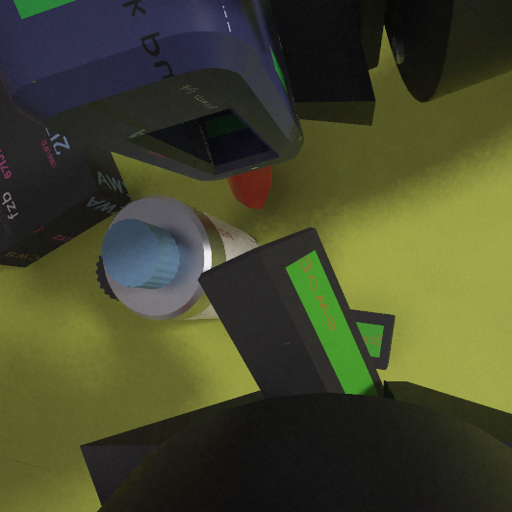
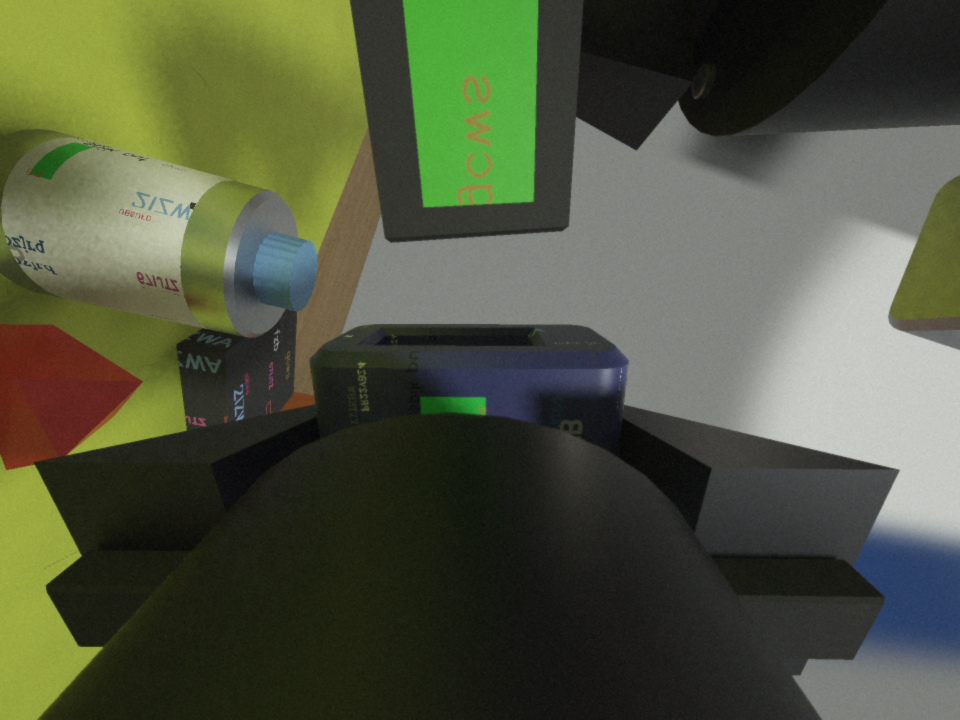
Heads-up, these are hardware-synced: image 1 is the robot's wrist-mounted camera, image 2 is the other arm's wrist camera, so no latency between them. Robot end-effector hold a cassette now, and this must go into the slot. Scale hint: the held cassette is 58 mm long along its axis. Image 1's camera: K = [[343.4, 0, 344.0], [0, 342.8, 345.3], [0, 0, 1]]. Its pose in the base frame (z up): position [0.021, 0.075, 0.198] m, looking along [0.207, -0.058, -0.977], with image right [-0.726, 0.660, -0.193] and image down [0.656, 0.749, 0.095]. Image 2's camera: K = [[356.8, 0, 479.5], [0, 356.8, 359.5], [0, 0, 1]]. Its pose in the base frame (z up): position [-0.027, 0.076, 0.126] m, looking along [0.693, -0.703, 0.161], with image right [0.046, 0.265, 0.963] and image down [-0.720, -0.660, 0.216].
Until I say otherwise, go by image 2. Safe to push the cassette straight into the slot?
No. Tilt the cassette's tail end 3 deg to the right and 9 deg away from the viewer, pivoting on its tip. Twist it 13 deg clockwise, as seen from its tail end. Move the cassette 4.0 mm to the left and 4.2 mm away from the viewer. Then push it straight in.
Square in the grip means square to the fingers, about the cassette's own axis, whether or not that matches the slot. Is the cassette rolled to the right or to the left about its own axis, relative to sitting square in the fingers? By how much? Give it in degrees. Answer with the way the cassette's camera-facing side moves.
Right, 12 deg
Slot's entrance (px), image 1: [220, 150]
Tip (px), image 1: [264, 246]
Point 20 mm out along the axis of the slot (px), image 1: [252, 251]
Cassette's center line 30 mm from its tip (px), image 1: [324, 369]
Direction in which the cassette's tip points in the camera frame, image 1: [-0.39, -0.86, -0.32]
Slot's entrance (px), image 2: [454, 335]
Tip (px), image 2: [473, 233]
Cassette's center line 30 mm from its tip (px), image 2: [463, 15]
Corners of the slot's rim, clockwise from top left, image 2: [365, 343], [386, 328], [528, 329], [537, 344]
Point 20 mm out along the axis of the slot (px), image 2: [452, 233]
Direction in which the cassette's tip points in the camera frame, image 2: [0.04, 0.90, 0.43]
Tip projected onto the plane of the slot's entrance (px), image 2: [474, 339]
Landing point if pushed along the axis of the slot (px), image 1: [231, 139]
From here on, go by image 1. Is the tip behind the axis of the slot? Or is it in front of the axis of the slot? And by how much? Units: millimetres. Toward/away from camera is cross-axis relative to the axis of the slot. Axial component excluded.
In front, 5.1 mm
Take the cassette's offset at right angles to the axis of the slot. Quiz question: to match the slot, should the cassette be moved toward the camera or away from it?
Away from it
